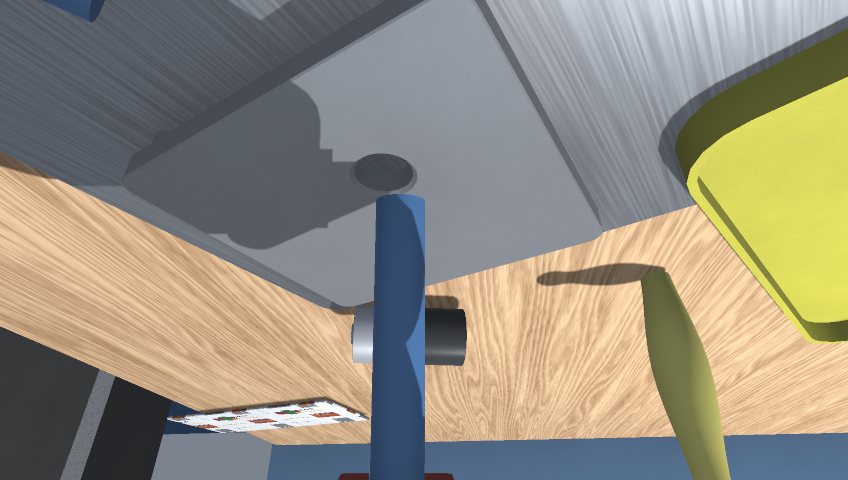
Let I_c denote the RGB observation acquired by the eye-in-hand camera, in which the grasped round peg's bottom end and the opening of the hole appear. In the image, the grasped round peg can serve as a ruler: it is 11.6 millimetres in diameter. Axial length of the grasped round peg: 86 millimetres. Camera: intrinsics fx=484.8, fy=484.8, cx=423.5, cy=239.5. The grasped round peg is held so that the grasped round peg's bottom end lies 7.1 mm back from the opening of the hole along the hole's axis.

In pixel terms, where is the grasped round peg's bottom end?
[400, 201]

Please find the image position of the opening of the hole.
[383, 176]

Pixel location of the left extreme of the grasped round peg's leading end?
[376, 200]

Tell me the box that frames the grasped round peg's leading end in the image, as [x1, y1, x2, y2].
[376, 194, 424, 208]

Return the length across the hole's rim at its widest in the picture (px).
60

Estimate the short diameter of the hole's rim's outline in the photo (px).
38

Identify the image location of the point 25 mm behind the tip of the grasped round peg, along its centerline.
[399, 306]

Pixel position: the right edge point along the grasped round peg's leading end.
[424, 201]

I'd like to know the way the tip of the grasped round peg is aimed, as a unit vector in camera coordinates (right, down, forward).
[0.00, -0.98, 0.21]

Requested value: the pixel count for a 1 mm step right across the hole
4.1

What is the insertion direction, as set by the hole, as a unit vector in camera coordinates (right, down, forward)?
[0.00, -0.85, 0.53]

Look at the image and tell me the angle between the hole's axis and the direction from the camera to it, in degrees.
51

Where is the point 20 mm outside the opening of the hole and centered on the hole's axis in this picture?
[379, 246]

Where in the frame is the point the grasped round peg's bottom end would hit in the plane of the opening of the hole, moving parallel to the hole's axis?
[401, 178]

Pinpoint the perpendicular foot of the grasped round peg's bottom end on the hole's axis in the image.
[382, 199]

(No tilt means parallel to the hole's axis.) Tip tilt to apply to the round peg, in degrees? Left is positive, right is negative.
-2°

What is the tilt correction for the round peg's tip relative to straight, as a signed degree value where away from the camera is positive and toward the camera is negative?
+20°
